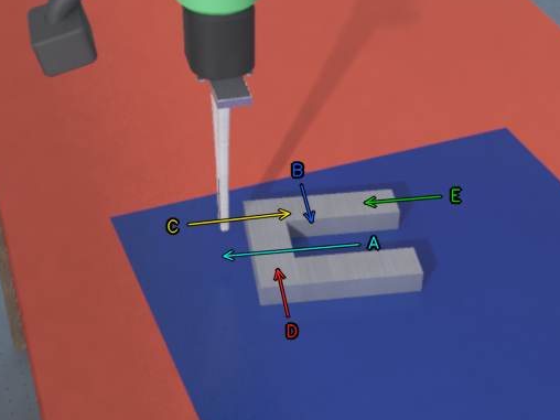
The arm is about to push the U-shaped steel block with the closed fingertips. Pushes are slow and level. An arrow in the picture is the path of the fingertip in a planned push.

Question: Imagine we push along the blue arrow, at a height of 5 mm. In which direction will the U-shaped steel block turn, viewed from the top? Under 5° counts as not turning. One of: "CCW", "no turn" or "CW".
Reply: no turn
